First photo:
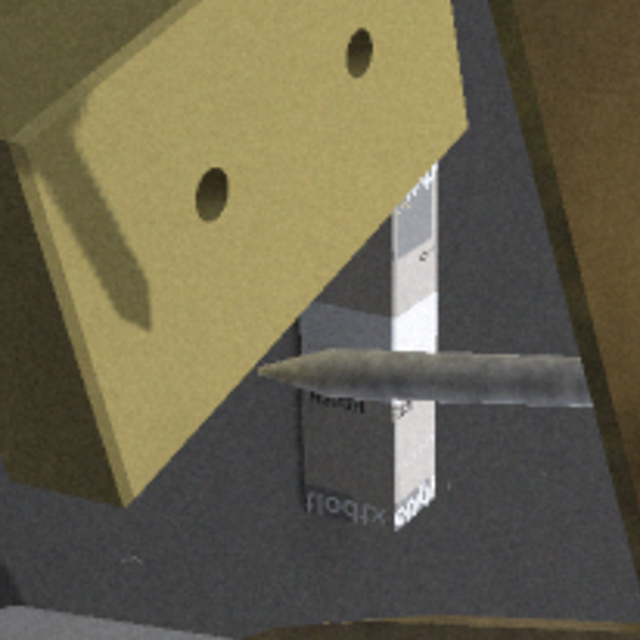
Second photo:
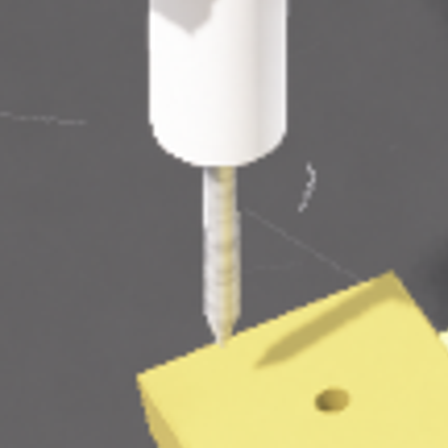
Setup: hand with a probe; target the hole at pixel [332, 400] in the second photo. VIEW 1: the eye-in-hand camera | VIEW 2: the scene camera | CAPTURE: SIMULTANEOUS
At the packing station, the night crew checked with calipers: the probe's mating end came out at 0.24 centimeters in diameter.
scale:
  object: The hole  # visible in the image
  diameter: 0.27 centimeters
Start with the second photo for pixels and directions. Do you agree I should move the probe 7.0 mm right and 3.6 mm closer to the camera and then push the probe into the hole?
No. Swing the probe's tail end 9 degrees left and 6 degrees farther from the camera, pivoting on its tip. Then make that move, and push it straight in.
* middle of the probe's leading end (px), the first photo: (259, 370)
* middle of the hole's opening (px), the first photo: (212, 194)
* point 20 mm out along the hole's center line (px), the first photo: (599, 279)
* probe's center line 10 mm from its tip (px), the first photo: (460, 377)
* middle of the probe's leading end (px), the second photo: (222, 345)
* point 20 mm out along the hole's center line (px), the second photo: (288, 198)
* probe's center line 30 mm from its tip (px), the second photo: (218, 50)
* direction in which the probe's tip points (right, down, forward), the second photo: [-0.09, 0.65, 0.75]
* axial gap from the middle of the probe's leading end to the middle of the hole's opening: 4.4 mm
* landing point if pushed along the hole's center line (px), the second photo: (232, 389)
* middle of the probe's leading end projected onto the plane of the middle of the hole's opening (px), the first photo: (175, 351)
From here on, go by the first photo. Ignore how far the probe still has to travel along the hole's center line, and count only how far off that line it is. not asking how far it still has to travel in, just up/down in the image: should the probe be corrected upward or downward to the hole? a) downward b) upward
b
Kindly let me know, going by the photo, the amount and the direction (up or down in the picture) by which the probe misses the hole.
Down, 7.9 mm
